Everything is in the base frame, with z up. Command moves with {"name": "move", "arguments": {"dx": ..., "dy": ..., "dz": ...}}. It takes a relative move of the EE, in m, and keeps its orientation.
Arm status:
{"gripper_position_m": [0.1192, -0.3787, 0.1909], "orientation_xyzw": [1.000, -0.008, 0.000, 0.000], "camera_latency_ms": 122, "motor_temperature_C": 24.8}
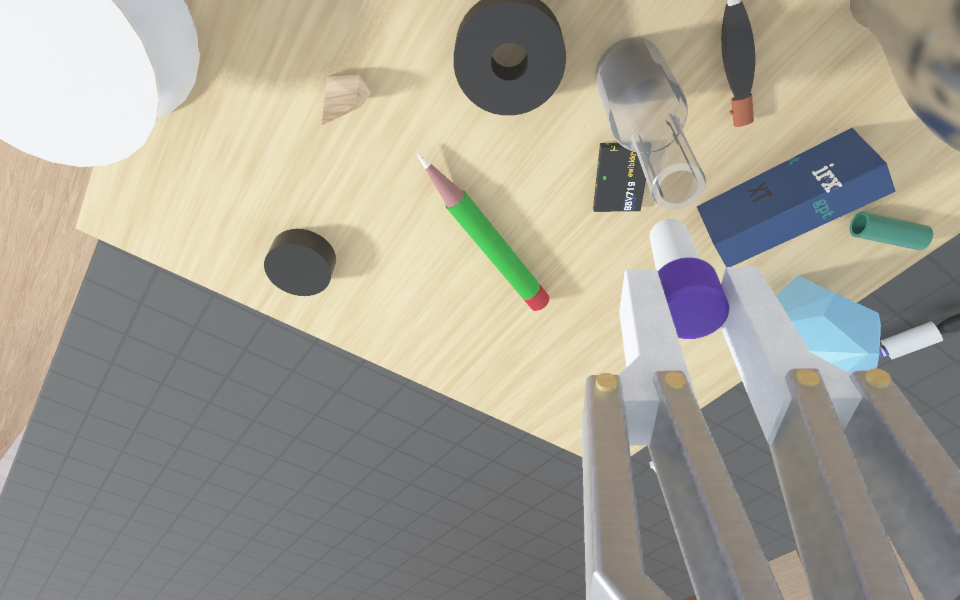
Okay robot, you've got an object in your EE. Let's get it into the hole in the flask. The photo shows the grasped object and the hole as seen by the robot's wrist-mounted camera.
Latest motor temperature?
24.8 C
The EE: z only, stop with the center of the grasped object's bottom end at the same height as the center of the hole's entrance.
{"name": "move", "arguments": {"dx": 0.0000, "dy": 0.0000, "dz": -0.0265}}
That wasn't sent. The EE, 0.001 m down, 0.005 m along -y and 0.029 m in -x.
{"name": "move", "arguments": {"dx": -0.0290, "dy": -0.0050, "dz": -0.0010}}
